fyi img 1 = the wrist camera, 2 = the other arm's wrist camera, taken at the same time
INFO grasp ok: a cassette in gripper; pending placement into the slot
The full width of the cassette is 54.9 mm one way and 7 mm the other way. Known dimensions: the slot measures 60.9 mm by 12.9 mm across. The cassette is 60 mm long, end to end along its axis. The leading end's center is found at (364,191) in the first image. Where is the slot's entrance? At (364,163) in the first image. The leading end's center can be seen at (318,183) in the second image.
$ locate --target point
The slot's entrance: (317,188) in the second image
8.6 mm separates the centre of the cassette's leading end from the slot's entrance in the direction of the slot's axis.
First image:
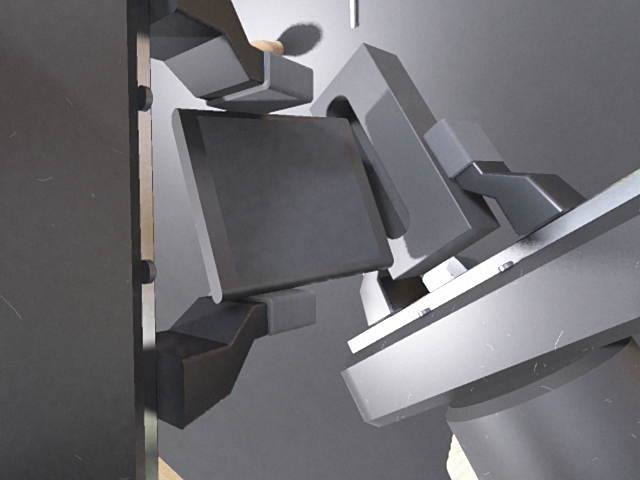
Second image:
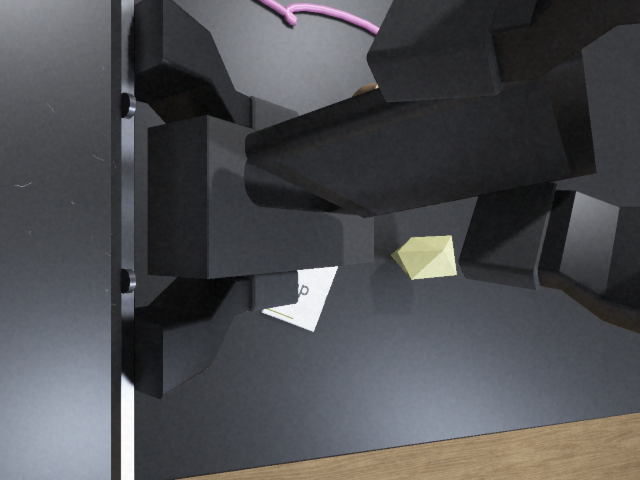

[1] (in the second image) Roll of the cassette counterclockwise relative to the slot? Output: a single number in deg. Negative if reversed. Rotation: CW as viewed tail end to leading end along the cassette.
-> -10.5
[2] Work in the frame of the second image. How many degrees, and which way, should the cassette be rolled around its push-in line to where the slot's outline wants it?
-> 10.5° counterclockwise.
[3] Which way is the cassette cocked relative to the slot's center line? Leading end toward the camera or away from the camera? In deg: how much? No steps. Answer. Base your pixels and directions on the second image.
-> 2.5° toward
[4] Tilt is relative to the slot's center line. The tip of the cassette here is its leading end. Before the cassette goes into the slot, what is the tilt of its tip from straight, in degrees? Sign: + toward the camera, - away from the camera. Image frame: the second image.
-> +2.5°
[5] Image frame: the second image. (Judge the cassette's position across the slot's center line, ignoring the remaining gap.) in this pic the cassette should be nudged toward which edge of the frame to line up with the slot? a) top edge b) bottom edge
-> b
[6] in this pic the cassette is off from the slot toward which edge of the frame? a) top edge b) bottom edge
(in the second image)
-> a
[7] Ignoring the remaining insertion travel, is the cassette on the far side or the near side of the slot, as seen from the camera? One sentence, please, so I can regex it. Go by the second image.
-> It is on the near side.
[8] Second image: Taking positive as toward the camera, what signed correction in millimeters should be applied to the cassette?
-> -12.6 mm
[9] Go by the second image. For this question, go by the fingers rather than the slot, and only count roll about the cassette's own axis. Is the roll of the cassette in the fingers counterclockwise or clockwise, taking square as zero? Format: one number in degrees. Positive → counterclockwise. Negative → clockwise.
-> 20.1
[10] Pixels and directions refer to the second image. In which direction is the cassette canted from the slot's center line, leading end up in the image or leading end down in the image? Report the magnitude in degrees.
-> 8.2° down
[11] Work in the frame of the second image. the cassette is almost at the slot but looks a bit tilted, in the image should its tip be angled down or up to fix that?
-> its tip should be angled up.
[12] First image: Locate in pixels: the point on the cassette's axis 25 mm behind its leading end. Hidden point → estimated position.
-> (303,195)
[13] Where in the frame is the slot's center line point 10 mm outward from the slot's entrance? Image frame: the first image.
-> (345,162)
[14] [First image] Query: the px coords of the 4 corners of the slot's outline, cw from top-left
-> (341,88), (414,225), (388,244), (321,112)
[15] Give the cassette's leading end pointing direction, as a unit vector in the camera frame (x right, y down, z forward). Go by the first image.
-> [0.81, -0.11, 0.58]
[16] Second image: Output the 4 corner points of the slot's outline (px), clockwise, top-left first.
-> (245,148), (366,178), (366,215), (245,204)
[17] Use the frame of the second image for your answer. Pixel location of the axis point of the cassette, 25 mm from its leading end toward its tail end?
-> (411,159)
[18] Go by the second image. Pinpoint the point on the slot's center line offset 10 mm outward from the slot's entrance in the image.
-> (347,186)
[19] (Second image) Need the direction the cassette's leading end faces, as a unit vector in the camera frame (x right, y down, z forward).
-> [-0.84, 0.15, 0.52]
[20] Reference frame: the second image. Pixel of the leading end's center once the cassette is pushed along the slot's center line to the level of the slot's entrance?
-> (291,185)
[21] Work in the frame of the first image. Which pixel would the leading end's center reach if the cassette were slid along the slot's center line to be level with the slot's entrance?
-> (380,192)
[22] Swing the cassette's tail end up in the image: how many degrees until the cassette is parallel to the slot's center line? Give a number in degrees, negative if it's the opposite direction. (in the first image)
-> 4.4
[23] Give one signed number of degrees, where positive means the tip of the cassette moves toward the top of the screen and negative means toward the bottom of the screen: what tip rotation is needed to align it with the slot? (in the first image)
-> -4.4
